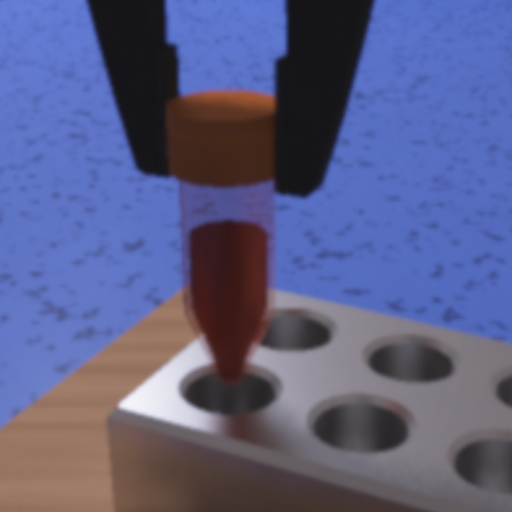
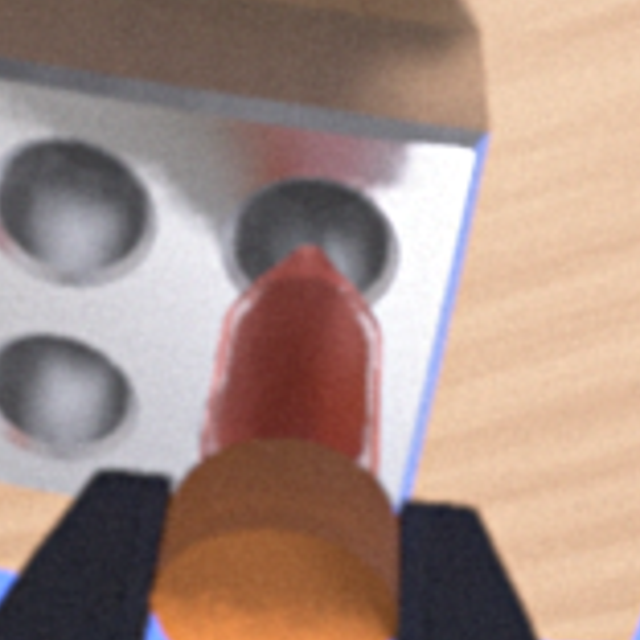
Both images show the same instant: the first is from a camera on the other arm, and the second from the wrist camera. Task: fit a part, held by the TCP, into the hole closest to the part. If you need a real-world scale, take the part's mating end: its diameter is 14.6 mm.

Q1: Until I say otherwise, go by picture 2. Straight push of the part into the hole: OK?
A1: Yes. It's lined up and straight, so slide it straight in.
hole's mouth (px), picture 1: [230, 387]
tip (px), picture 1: [230, 380]
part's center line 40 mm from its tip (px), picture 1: [226, 149]
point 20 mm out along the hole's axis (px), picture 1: [228, 278]
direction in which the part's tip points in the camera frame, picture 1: [0.04, 0.85, 0.53]
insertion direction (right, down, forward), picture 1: [0.04, 0.85, 0.53]
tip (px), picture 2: [309, 261]
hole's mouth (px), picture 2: [310, 253]
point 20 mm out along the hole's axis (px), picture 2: [297, 379]
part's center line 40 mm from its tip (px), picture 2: [280, 548]
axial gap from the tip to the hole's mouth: 1.3 mm
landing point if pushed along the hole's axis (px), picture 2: [310, 253]
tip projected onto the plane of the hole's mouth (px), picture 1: [230, 386]
